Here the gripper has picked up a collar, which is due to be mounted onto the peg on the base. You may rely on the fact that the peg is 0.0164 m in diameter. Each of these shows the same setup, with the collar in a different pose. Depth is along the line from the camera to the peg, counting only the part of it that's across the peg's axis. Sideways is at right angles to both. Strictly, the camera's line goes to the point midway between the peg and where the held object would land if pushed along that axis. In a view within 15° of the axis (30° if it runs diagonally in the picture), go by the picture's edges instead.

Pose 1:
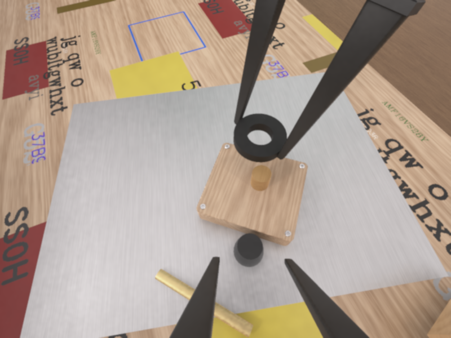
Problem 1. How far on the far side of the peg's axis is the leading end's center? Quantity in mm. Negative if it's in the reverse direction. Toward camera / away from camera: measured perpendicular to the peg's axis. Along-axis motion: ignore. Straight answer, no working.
28
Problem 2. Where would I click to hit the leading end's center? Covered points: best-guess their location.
[258, 140]

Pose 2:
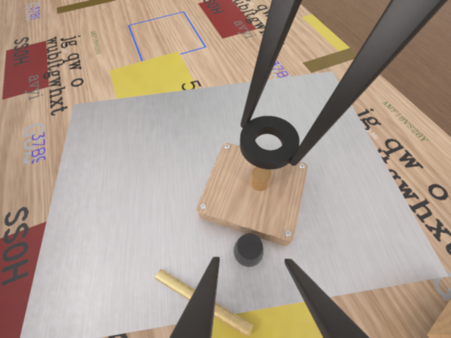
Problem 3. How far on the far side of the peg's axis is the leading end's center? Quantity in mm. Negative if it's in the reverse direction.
15
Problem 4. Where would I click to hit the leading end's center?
[267, 145]

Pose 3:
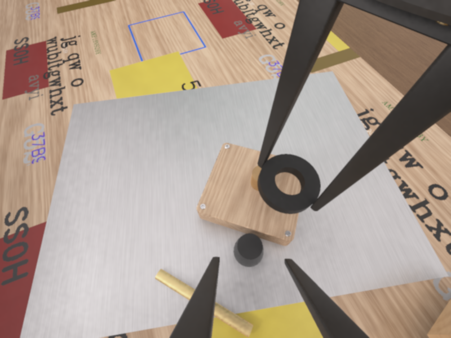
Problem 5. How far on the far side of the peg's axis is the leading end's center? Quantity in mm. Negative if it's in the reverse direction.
-9
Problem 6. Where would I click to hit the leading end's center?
[286, 185]
